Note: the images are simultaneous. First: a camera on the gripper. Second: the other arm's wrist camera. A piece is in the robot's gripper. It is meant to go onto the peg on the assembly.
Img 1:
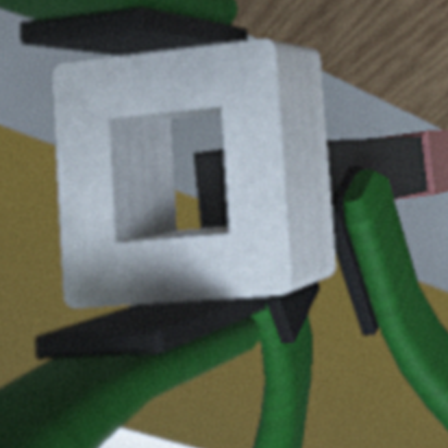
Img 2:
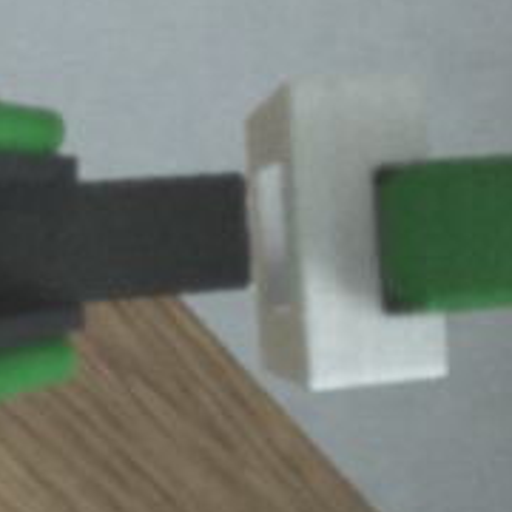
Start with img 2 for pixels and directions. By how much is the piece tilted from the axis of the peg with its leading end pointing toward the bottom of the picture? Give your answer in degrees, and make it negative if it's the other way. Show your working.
Leading end at (272, 238)
10 mm back along its center line: (393, 228)
If it were straight, that would be at (393, 228)
The difference has a component of 0.0 px toward the top of the picture
At about 12.28 px/mm, that's 0.0 / 12.28 = 0.0 mm
Its rear end leans asin(0.0 / 10) = 0° that way
Answer: 0

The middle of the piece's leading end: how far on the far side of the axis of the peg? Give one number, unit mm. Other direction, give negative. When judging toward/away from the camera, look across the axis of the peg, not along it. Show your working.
Img 2: leading end at (272, 238), peg at (242, 230)
Img 1: leading end at (224, 169), peg at (232, 189)
Let g be the gap along the axis, d the offset away from img 2's camera, and s the offset downward in img 2
s ≈ 0.8 mm
In img 2 it looks 2.3 mm out along the axis: 0.99 g - 0.14 d = 2.3
In img 1 it looks -2.1 mm across the axis (down is positive): -1.0 d + 0.01 s = -2.1
Solving: g = 2.6 mm, d = 2.1 mm
Answer: 2.1

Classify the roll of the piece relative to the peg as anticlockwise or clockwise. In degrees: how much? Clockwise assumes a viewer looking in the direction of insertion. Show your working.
Across its leading end, its midline runs from (263, 98) to (282, 381)
Matched to the peg, that would run from (263, 98) to (281, 380)
So it's rolled about 2° clockwise
Answer: clockwise, 2 degrees
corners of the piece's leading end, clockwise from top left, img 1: (118, 70), (320, 46), (337, 275), (130, 290)
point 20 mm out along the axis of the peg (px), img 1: (114, 205)
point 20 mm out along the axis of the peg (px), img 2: (486, 212)
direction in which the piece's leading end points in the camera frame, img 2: [-0.96, 0.05, -0.29]
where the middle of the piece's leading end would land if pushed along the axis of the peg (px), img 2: (239, 240)
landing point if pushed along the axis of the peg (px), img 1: (237, 168)

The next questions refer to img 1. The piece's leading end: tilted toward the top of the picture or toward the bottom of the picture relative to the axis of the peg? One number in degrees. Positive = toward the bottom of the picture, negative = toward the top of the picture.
0

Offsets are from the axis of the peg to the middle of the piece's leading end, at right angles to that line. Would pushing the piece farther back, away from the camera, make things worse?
No

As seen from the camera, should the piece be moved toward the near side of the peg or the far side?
far
